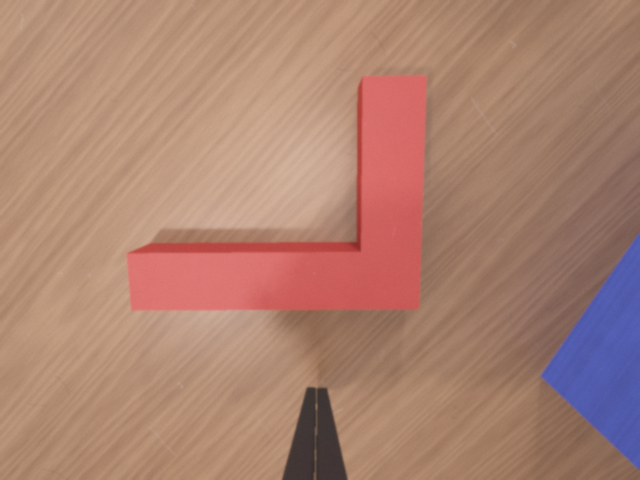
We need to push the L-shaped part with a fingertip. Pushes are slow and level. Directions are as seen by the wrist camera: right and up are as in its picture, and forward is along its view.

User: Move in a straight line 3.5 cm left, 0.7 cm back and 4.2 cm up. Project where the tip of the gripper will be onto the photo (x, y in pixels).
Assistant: (204, 270)

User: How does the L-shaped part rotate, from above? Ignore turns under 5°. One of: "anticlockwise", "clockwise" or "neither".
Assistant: clockwise
